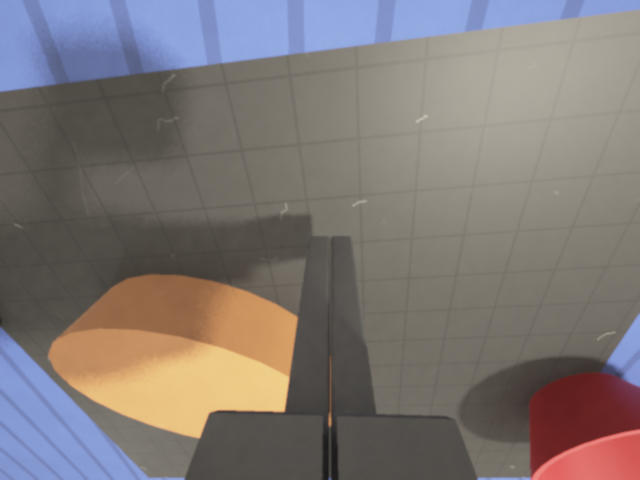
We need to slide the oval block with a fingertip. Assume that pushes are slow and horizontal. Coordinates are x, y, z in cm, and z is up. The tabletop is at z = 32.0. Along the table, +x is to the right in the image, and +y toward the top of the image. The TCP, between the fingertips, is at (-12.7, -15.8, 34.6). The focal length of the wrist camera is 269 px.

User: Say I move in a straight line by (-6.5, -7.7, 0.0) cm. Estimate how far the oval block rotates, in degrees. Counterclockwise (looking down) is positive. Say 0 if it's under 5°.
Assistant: 0

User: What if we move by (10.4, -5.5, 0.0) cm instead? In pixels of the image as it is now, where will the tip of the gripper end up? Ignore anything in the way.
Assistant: (539, 356)
